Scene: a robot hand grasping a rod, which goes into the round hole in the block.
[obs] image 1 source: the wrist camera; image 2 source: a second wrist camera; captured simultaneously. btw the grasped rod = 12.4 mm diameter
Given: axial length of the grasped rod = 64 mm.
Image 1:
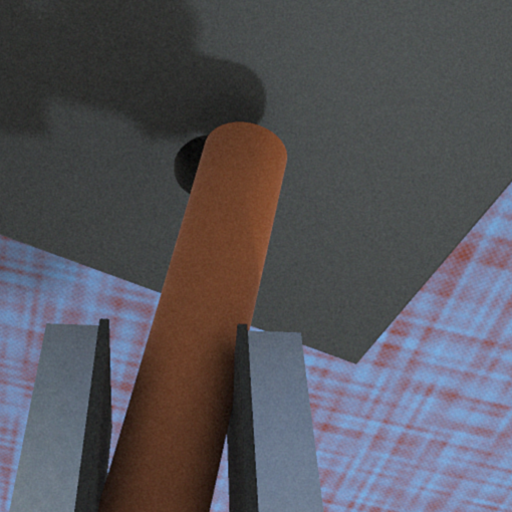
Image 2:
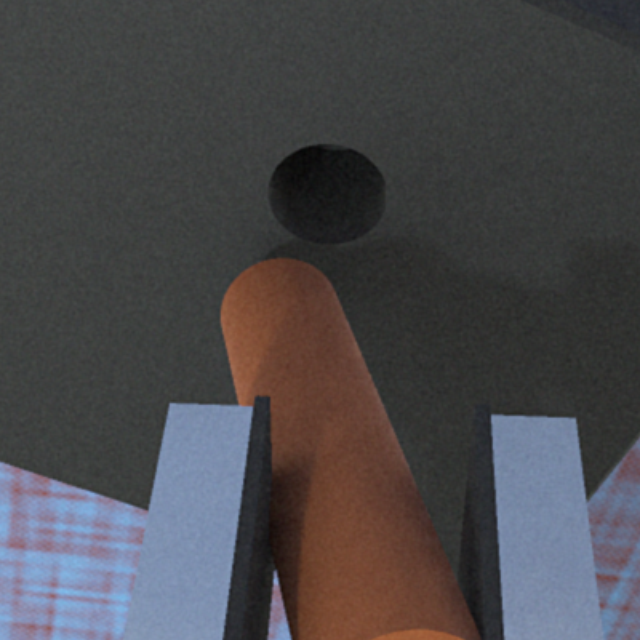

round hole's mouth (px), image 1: (211, 168)
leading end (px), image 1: (245, 153)
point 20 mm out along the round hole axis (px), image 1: (213, 242)
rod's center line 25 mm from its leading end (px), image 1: (211, 286)
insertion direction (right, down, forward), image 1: [0.05, -0.65, 0.76]
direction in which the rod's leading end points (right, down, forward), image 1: [0.25, -0.80, 0.55]
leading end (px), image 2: (279, 313)
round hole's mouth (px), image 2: (327, 195)
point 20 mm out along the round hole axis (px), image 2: (317, 312)
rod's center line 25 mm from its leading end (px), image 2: (315, 425)
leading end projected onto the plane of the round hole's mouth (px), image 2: (286, 261)
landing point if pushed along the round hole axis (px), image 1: (243, 121)
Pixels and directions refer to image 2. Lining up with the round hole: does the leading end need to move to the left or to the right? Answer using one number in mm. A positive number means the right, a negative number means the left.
3.7
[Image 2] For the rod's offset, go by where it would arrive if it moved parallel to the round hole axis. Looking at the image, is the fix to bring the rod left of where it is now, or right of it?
The fix is to bring it right.
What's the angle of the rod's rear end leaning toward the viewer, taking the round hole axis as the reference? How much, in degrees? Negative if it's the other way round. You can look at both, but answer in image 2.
16
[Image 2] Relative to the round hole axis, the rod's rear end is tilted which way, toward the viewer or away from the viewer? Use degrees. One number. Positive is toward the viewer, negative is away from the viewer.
16
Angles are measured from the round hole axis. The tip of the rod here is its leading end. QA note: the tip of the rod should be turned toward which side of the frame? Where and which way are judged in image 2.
Right
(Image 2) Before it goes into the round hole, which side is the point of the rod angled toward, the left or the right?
It's angled toward the left.
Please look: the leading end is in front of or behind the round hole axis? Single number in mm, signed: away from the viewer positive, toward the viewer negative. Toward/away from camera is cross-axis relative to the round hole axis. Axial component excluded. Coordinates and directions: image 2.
9.1
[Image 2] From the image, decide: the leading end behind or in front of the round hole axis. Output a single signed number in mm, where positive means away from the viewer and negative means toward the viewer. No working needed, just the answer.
9.1
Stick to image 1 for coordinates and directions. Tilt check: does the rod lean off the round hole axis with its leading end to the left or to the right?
right
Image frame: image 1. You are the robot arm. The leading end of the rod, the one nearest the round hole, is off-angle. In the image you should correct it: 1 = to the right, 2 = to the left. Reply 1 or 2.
2
